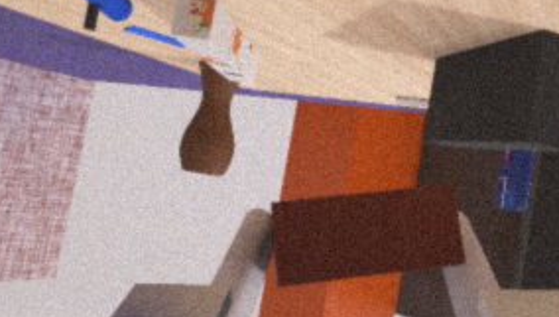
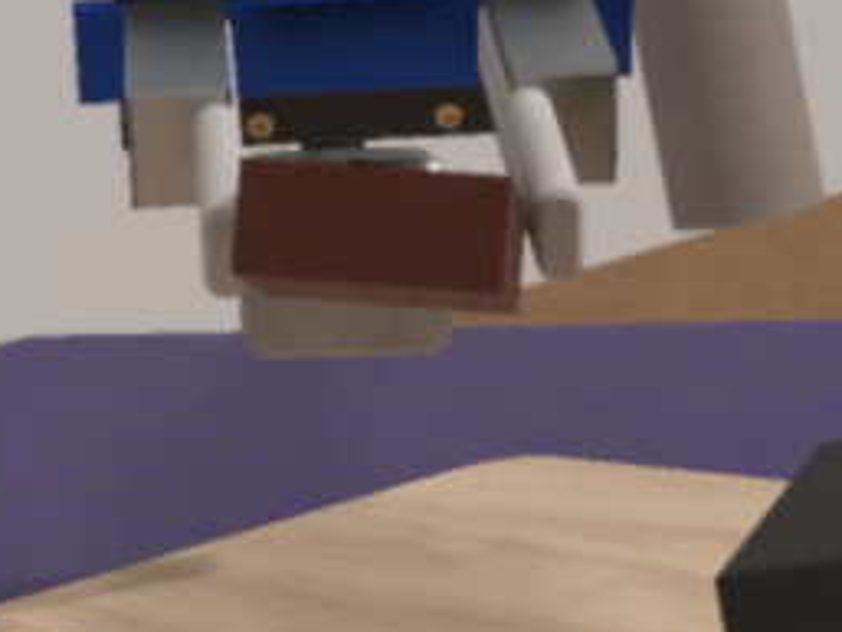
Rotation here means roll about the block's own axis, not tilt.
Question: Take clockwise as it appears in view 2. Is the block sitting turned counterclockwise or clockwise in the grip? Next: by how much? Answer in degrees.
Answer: 8° clockwise
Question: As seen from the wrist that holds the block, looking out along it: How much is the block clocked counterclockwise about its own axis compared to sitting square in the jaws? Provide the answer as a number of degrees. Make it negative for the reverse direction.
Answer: 8
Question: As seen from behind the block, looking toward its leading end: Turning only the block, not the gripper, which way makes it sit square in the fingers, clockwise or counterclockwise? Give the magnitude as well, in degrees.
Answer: 8° clockwise
